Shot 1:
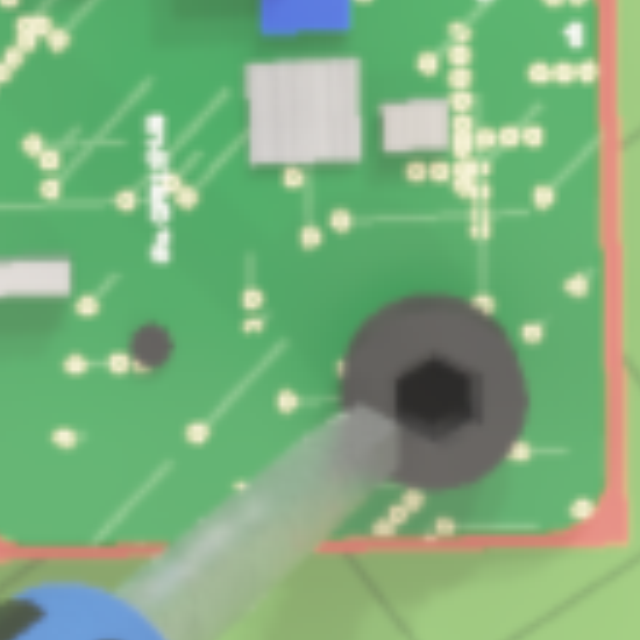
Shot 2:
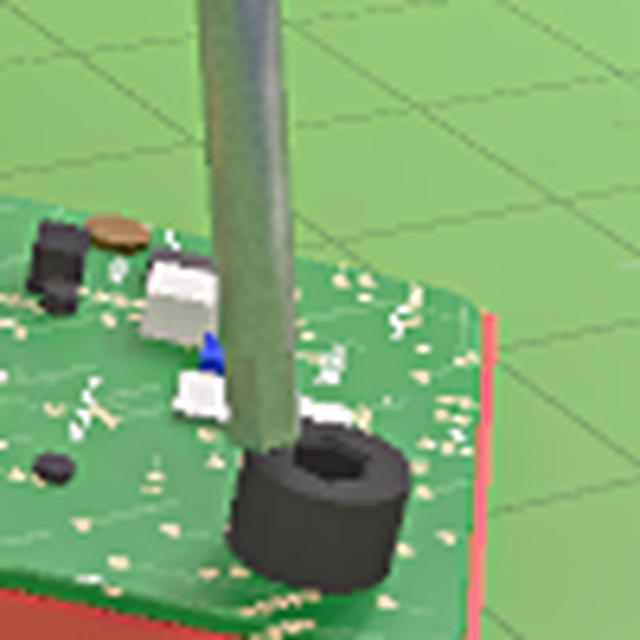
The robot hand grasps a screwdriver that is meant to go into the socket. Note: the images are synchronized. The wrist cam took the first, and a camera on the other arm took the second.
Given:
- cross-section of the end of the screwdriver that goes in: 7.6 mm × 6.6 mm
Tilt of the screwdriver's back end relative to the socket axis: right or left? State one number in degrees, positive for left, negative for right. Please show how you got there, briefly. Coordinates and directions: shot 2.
Leading end at (265,437)
30 mm back along its center line: (246,138)
If it were straight, that would be at (328,147)
The difference has a component of 81.8 px left
At about 11.1 px/mm, that's 81.8 / 11.1 = 7.4 mm
Its back end leans asin(7.4 / 30) = 14° that way, so its leading end points right
=> +14

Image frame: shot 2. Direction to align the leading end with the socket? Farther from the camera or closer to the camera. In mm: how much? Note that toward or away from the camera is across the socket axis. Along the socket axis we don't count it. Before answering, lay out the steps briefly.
Leading end at (265,437), socket at (329,458)
Gap along the axis ≈ 2.3 mm
Pushed straight in, it lands at (260,459)
Its miss has a component of 16.0 px closer to the camera
Scale that way ≈ 4.77 px/mm
Offset = 16.0 / 4.77 = 3.4 mm
=> 3.4 mm farther

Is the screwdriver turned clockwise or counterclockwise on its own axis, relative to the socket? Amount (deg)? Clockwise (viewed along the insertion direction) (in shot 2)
0 degrees
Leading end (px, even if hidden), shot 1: (362,443)
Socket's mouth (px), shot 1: (434,401)
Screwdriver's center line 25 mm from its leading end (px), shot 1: (291,507)
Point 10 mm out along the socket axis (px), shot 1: (438,424)
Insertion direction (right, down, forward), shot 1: [0.18, -0.18, 0.97]
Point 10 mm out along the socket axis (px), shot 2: (350,366)
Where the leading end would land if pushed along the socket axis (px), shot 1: (362,438)
